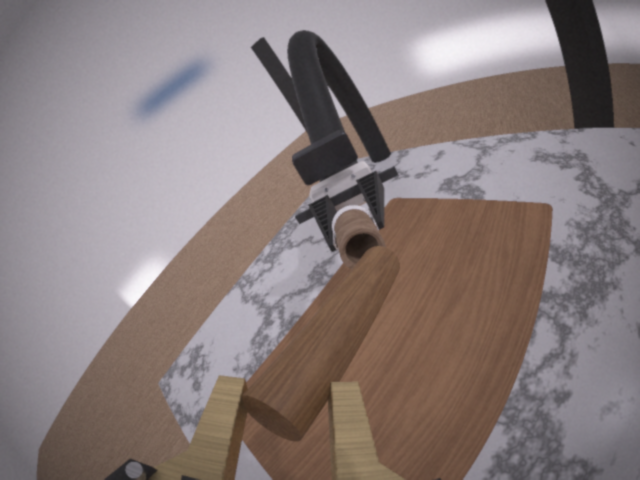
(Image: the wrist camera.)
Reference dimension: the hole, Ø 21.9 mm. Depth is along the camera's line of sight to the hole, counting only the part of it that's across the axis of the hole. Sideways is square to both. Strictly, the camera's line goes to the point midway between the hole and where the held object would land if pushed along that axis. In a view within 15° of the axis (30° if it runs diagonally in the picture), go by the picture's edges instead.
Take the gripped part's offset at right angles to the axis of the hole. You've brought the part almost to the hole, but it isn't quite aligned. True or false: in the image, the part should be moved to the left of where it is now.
True

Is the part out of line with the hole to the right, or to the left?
right

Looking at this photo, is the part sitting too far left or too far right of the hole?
It's sitting too far right.

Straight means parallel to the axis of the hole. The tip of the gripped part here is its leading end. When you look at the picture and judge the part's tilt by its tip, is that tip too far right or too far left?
The tip is too far right.
